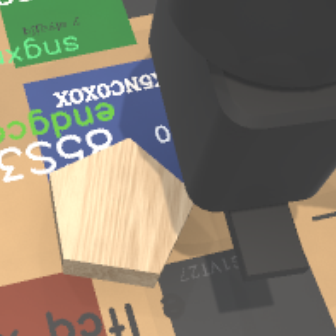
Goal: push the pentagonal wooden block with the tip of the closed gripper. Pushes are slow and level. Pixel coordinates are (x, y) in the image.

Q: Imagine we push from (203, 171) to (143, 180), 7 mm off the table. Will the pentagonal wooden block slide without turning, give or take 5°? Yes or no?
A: No
